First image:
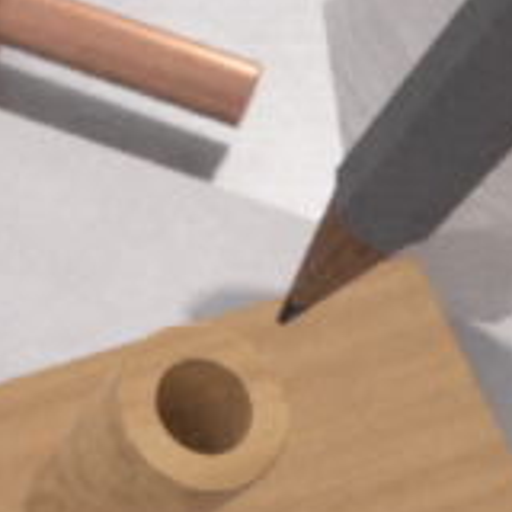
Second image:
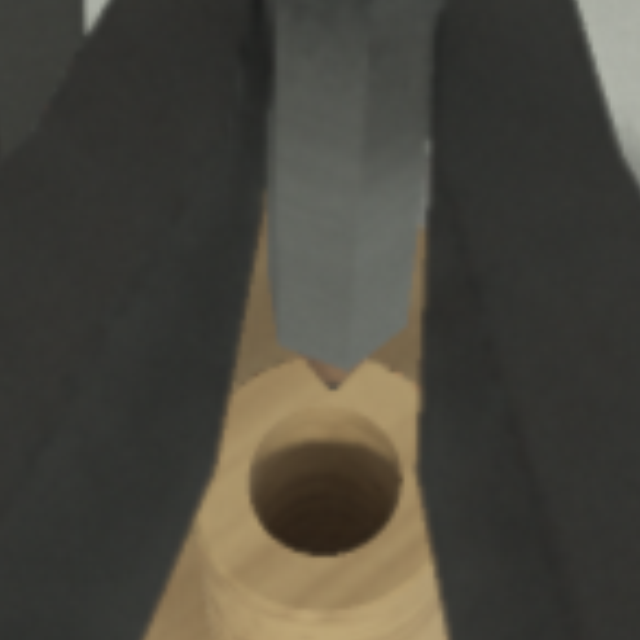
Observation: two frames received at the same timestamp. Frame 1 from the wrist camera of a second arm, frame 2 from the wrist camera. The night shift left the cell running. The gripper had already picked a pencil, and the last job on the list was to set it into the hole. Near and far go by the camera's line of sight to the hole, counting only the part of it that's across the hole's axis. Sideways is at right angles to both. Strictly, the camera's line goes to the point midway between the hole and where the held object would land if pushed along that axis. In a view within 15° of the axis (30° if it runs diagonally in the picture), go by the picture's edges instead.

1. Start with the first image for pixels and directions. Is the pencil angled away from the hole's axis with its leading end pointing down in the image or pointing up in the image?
Down
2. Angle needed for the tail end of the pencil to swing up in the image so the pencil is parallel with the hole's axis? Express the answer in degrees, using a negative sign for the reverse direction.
-3
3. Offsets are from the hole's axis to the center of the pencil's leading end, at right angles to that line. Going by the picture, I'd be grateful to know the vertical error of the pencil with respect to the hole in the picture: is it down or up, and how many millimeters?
Up, 0.7 mm
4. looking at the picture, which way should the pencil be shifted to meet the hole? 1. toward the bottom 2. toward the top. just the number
1
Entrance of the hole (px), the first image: (204, 406)
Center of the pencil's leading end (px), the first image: (280, 321)
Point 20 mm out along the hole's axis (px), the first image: (295, 317)
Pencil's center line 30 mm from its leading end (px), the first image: (481, 87)
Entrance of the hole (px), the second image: (325, 480)
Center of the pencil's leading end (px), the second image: (332, 383)
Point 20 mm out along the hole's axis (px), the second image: (320, 376)
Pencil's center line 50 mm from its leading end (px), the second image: (347, 84)
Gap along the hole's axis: 18.7 mm
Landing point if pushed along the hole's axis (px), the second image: (336, 480)
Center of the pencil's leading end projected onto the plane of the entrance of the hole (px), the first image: (197, 403)
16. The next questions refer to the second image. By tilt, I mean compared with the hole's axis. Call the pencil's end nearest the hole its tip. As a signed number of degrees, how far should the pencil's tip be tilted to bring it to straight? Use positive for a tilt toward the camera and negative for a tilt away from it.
+4°
